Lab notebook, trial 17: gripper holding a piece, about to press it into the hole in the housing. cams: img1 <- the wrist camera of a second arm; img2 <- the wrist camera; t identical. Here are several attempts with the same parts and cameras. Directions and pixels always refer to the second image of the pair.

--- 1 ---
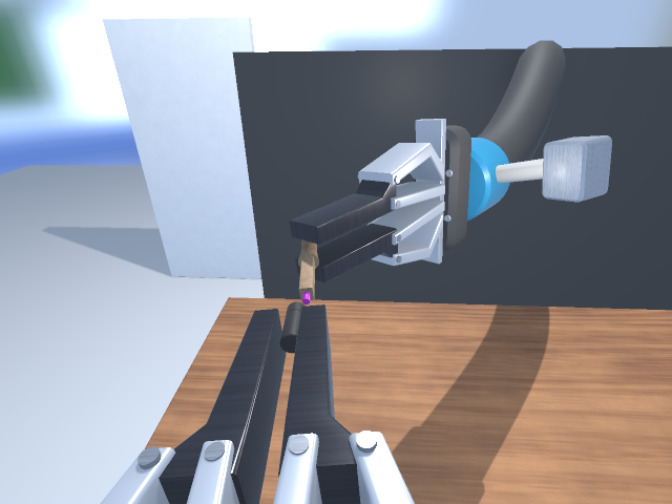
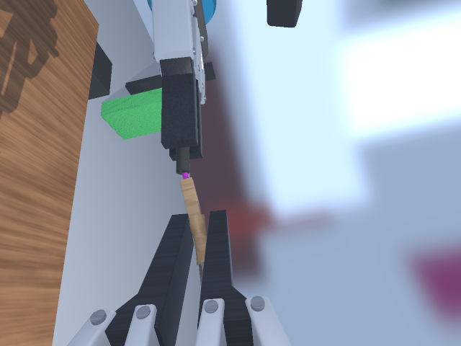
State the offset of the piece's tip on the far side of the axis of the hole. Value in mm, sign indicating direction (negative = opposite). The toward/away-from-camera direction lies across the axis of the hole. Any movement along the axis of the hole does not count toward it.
-4.5

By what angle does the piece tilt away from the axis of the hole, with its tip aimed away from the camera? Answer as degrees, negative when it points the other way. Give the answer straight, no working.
3

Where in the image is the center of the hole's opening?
(182, 172)

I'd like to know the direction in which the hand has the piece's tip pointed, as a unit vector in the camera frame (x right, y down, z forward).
[-0.29, -0.88, 0.39]

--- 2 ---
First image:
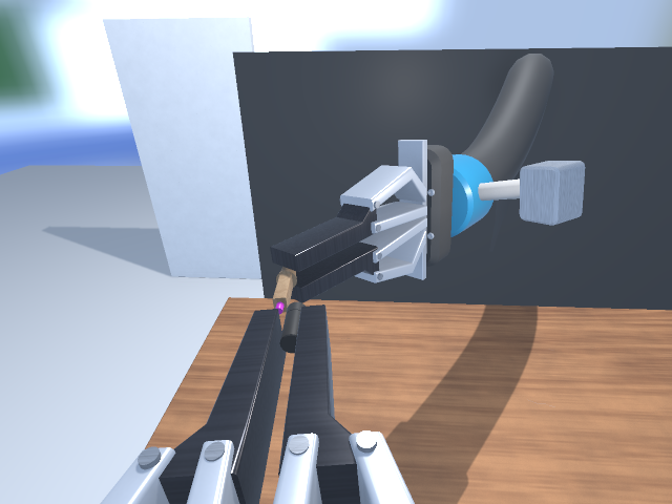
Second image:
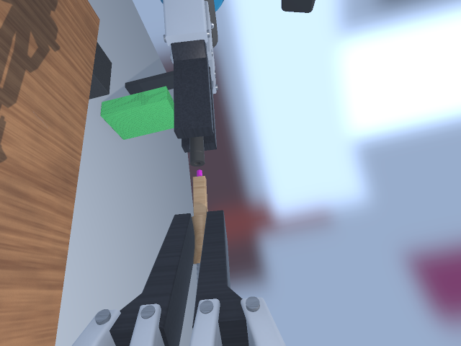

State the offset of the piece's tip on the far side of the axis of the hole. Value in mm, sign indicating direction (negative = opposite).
8.4

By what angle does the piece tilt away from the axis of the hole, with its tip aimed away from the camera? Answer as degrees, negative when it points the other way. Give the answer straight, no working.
0

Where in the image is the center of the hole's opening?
(197, 163)

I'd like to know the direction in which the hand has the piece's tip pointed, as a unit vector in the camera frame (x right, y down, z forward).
[-0.08, -0.92, 0.39]

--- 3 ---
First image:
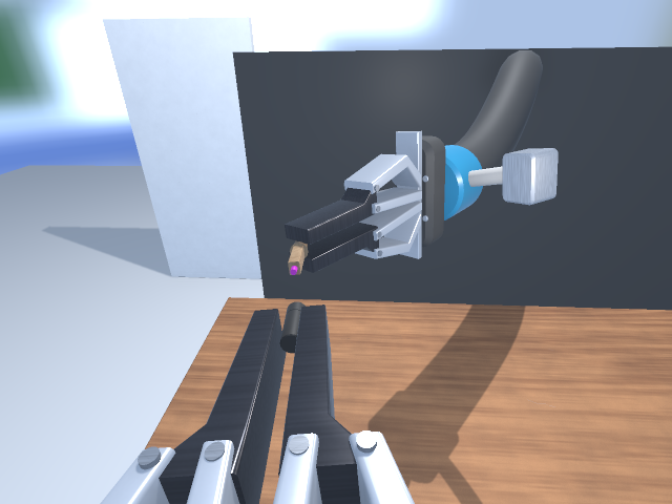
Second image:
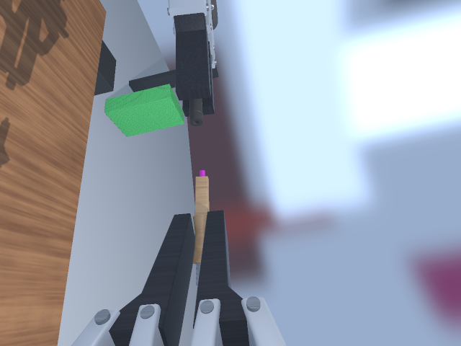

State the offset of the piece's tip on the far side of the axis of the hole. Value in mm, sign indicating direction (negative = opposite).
4.2

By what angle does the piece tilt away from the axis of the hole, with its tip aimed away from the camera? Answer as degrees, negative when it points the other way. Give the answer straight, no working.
1

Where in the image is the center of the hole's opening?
(196, 122)

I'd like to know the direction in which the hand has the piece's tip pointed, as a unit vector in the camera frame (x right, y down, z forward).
[-0.04, -0.91, 0.40]

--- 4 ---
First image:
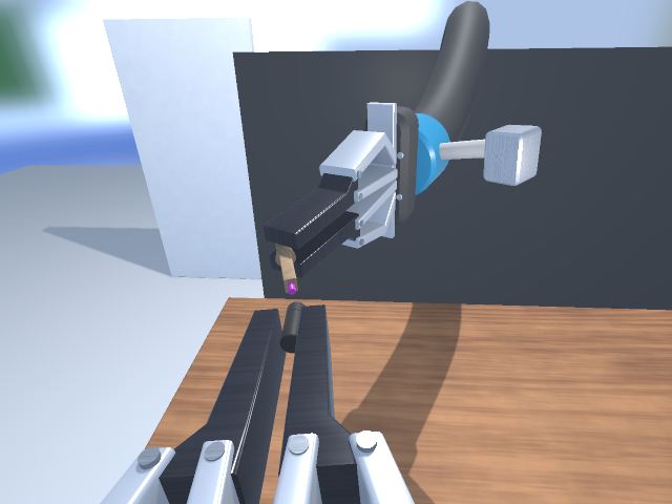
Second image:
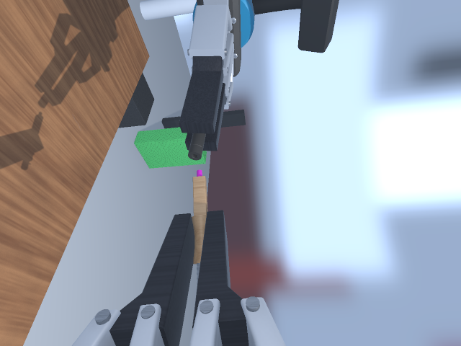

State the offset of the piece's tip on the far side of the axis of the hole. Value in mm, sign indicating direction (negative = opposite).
1.3

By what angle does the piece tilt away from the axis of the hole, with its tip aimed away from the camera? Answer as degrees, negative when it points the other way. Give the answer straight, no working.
-8

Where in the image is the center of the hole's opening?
(194, 156)

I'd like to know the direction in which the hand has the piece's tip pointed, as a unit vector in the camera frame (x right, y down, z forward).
[-0.08, -0.92, 0.39]

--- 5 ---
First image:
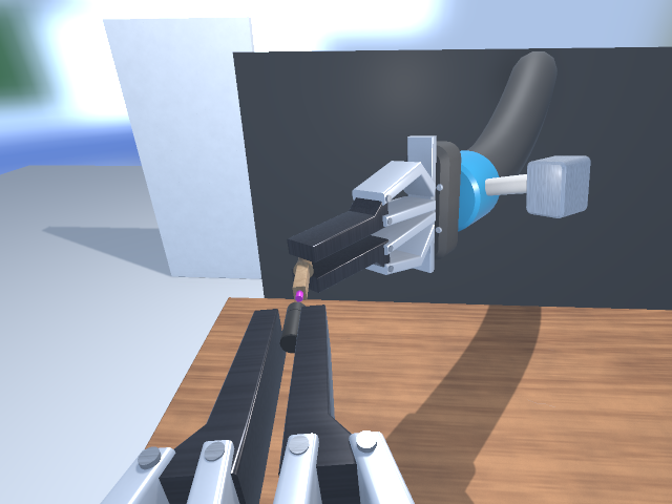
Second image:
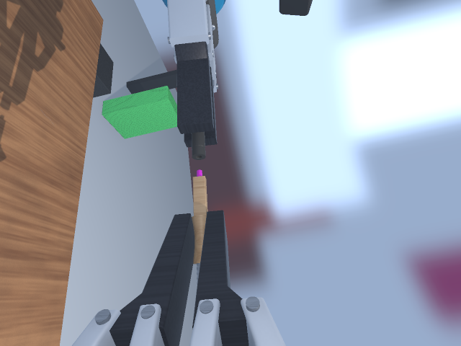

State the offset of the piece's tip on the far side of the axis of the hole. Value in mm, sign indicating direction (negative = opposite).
0.0

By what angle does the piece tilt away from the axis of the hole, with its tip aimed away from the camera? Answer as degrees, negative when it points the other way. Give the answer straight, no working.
0

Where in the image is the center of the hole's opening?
(198, 157)

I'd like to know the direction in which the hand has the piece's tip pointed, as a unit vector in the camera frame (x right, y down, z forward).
[-0.08, -0.92, 0.39]

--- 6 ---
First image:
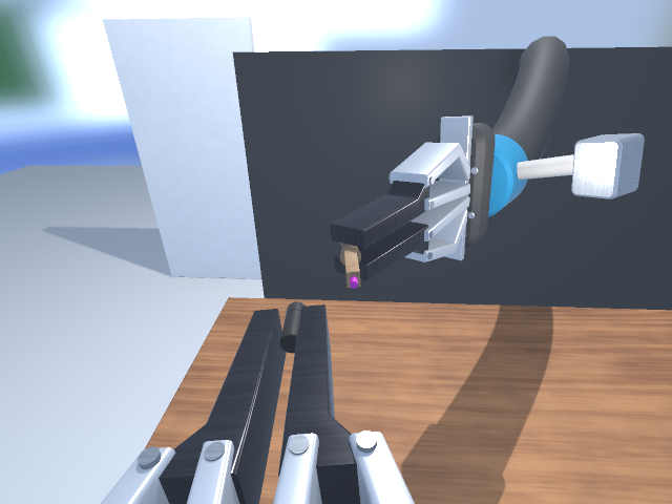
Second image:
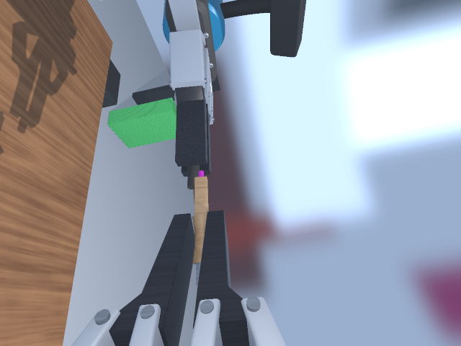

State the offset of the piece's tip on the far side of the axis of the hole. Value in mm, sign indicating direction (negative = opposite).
-27.7

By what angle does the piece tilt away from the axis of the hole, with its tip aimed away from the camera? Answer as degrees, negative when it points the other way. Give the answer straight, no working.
0

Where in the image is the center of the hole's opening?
(193, 187)

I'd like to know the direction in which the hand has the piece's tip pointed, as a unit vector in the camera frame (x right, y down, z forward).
[-0.06, -0.90, 0.42]
